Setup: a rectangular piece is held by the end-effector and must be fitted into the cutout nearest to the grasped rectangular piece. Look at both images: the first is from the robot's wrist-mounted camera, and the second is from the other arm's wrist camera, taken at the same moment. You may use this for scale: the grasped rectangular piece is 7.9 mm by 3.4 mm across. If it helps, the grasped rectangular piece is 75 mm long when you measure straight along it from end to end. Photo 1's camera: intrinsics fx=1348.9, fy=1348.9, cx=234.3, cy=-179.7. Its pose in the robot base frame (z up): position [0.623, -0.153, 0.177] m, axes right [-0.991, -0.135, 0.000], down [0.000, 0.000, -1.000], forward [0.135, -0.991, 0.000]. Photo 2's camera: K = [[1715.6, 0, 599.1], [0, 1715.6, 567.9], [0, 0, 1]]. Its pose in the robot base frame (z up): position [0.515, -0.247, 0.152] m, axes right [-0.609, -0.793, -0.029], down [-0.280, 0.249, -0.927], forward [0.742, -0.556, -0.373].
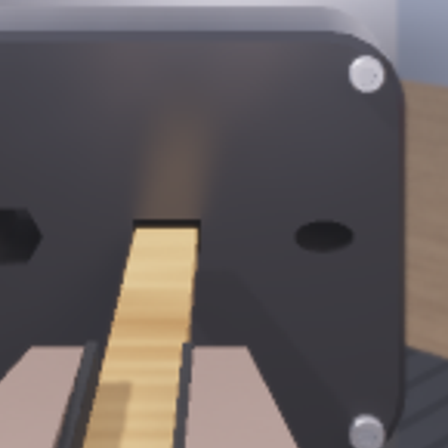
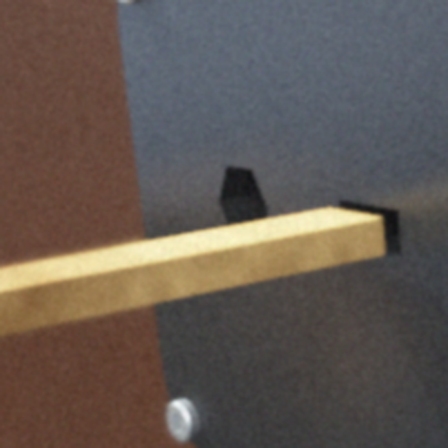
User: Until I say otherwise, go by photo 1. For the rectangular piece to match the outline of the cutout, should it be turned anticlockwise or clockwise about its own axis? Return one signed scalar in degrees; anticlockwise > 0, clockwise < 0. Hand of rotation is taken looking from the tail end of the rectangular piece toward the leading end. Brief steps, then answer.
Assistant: Across its leading end, its midline runs from [136, 240] to [196, 240]
Matched to the cutout, that would run from [136, 240] to [196, 240]
So it's rolled about 0°
So: 0
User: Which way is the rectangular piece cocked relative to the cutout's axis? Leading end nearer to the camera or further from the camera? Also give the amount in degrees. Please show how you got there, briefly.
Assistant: Leading end at [166, 240]
50 mm back along its center line: [139, 408]
If it were straight, that would be at [139, 408]
The difference has a component of 0.0 px nearer to the camera
At about 10.75 px/mm, that's 0.0 / 10.75 = 0.0 mm
Its tail end leans asin(0.0 / 50) = 0° that way
So: 0°
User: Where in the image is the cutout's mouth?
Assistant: [167, 237]
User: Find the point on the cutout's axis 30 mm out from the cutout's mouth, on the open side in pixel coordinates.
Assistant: [153, 322]
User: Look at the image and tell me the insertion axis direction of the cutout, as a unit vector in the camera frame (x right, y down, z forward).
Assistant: [0.00, 0.00, 1.00]
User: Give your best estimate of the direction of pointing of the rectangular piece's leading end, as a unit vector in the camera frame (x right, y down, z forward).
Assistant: [0.00, 0.00, 1.00]
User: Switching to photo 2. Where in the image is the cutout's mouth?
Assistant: [369, 228]
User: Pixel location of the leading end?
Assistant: [356, 231]
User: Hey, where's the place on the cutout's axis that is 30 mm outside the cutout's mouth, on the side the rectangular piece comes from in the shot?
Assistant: [80, 285]
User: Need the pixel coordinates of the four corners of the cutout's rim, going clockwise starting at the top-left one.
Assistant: [338, 199], [398, 209], [401, 258], [342, 246]
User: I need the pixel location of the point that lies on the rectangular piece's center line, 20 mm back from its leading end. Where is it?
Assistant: [170, 268]
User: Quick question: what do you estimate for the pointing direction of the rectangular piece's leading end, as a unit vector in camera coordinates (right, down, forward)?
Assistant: [0.70, -0.28, 0.65]
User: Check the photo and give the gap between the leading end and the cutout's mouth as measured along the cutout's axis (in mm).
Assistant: 1.5
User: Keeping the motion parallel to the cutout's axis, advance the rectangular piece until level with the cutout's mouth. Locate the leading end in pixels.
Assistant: [369, 228]
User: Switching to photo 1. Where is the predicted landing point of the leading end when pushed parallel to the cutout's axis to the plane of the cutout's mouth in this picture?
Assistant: [167, 237]
